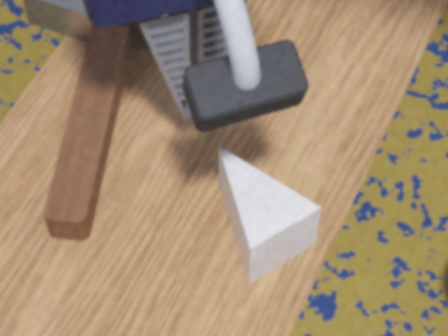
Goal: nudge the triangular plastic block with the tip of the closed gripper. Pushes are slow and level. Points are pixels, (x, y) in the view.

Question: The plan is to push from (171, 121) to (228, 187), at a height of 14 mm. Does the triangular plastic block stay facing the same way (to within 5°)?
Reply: Yes
